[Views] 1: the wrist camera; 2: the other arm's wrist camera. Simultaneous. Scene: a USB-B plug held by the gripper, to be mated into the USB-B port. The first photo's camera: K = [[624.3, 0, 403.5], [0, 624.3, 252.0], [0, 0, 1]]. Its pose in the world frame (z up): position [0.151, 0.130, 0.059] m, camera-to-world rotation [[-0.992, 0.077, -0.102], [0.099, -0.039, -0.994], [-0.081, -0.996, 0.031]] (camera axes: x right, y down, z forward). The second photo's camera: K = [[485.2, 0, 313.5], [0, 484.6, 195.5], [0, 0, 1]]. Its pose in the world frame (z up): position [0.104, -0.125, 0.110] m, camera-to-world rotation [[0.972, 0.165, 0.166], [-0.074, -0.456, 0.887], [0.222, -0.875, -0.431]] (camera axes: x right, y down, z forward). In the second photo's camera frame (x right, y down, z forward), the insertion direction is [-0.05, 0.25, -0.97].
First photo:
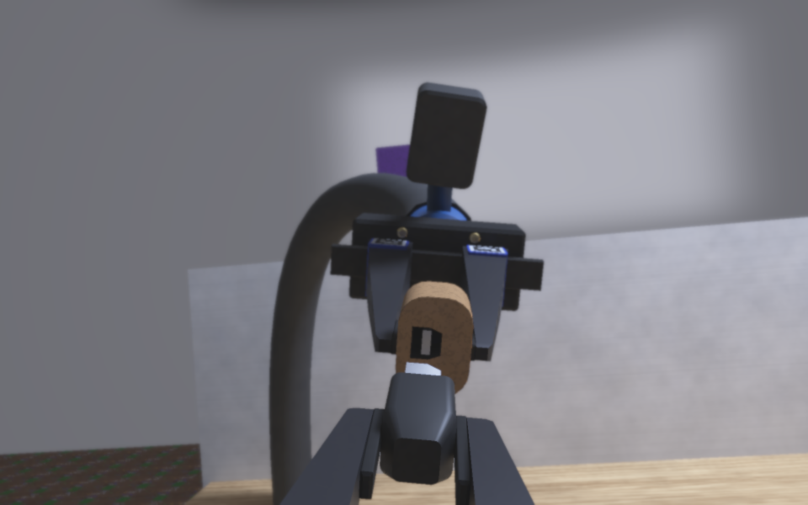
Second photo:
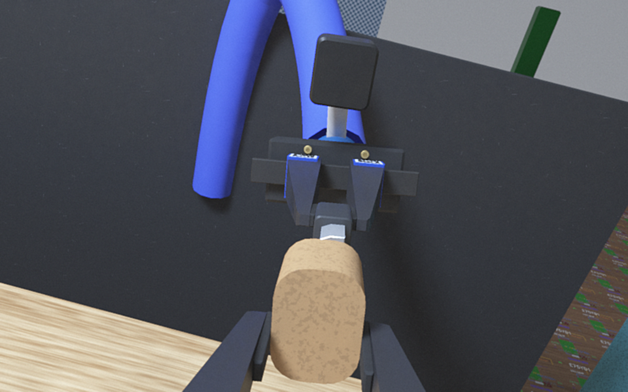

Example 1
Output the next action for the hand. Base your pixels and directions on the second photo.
It's lined up and straight, so slide it straight in.
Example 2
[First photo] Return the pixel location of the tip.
(422, 381)
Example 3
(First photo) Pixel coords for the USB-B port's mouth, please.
(426, 343)
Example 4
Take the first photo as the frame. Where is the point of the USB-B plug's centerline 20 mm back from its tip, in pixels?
(419, 421)
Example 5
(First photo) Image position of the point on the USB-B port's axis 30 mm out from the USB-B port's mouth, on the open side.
(423, 387)
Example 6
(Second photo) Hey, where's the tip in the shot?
(331, 249)
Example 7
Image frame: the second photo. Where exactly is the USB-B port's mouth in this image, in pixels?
(328, 287)
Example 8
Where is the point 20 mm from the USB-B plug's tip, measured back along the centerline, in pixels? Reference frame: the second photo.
(332, 228)
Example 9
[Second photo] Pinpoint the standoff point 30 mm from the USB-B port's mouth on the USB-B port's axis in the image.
(331, 244)
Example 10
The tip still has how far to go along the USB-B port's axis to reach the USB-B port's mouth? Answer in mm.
26 mm
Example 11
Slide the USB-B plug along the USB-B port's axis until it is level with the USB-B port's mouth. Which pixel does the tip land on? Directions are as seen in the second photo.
(329, 287)
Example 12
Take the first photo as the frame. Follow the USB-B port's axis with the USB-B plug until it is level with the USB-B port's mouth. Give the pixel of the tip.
(425, 343)
